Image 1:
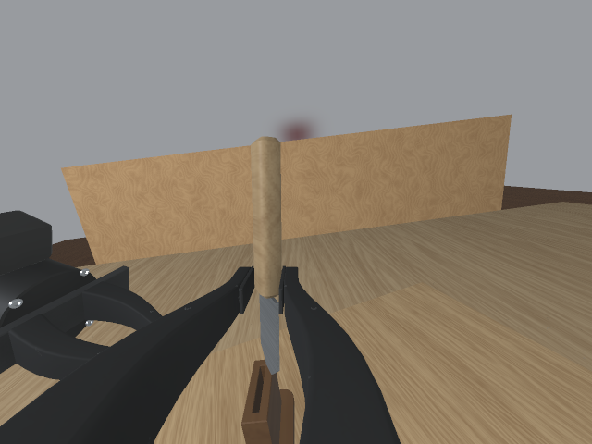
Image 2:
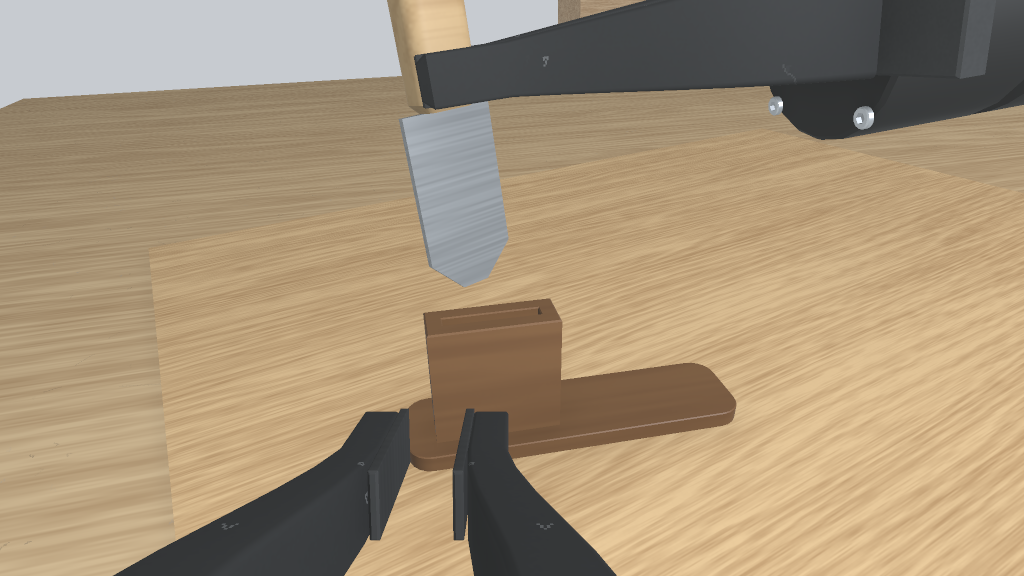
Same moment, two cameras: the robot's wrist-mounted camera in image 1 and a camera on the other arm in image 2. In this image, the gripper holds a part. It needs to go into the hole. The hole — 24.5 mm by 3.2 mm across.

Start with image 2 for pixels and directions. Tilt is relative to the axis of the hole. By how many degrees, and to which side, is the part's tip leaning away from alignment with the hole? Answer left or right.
7 degrees, right

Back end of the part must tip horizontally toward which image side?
Right

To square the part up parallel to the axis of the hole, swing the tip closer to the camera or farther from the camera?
Farther

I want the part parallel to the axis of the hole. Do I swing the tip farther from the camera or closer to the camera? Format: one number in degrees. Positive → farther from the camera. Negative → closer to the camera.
6

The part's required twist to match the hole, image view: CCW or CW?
CW

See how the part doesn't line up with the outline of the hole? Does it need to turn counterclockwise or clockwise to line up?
clockwise

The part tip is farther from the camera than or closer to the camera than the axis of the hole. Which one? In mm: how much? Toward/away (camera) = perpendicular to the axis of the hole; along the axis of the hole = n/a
5.4 mm farther

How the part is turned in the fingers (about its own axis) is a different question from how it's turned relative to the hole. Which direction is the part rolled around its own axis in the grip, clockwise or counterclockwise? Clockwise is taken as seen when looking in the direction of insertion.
Counterclockwise
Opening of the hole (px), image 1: x=259, y=386
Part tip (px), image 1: x=269, y=369
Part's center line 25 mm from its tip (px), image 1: x=268, y=324
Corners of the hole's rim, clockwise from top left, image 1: x=260, y=365, x=265, y=365, x=259, y=411, x=252, y=412
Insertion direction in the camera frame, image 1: [0.12, 0.96, 0.24]
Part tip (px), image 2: x=475, y=282
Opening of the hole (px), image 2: x=491, y=316
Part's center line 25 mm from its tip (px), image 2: x=458, y=184
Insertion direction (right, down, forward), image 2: [0.02, 0.88, 0.47]
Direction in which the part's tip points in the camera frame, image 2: [0.14, 0.91, 0.38]
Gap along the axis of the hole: 6.9 mm
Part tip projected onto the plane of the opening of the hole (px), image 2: x=476, y=306
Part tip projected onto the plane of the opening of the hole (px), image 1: x=271, y=379

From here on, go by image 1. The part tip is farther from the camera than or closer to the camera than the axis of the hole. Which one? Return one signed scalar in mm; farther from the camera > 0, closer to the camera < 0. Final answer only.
1.0

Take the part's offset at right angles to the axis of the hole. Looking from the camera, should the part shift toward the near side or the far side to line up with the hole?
Near side
